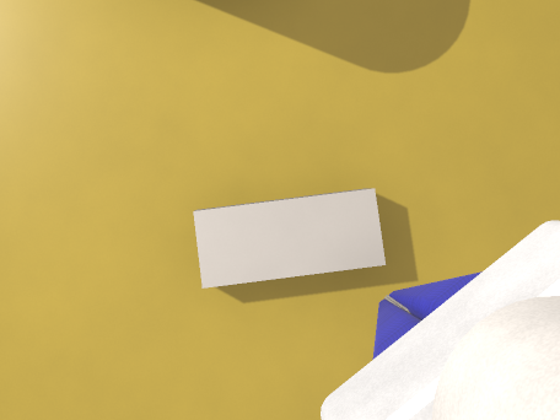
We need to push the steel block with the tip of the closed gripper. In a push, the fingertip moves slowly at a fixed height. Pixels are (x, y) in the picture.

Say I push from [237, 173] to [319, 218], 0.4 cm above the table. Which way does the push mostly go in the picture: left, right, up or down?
right

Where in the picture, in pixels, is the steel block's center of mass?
[287, 236]

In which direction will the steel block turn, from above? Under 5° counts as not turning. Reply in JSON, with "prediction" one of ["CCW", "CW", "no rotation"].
{"prediction": "CW"}
